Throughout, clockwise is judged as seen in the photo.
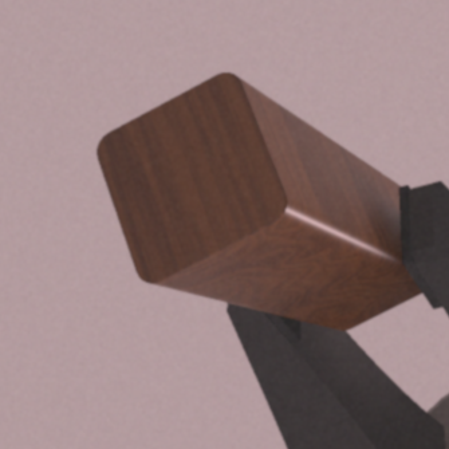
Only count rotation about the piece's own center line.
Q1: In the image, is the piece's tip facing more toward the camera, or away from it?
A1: Toward

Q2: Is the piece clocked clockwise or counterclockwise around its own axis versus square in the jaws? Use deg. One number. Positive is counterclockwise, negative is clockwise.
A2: 13
